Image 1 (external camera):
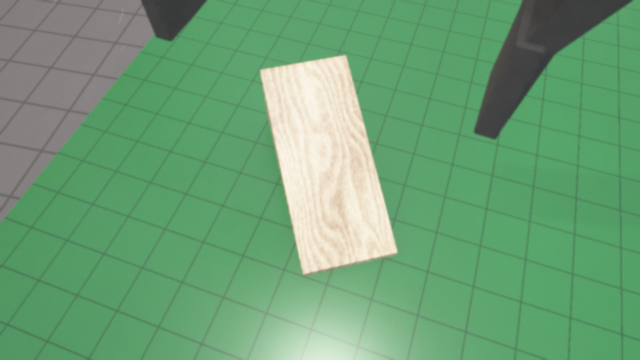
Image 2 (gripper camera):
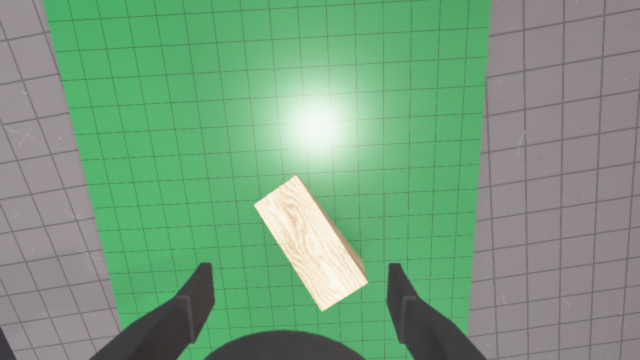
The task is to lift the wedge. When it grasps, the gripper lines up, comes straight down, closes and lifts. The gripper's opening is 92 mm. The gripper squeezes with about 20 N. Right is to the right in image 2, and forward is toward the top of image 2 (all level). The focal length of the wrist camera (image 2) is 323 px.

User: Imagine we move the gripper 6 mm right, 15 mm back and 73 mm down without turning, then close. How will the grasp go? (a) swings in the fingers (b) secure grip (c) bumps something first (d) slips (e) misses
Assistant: b

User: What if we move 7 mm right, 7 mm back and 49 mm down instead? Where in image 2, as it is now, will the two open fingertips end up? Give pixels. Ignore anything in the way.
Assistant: [247, 252] and [382, 252]

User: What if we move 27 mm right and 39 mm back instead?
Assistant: [267, 345] and [431, 345]

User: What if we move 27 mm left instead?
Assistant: [162, 283] and [336, 283]

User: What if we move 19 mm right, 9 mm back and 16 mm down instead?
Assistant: [257, 281] and [414, 281]

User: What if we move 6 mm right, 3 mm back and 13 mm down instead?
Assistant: [232, 275] and [393, 275]

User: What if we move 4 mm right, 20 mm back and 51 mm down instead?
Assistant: [245, 267] and [377, 267]

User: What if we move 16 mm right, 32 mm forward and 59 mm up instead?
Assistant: [197, 297] and [477, 297]
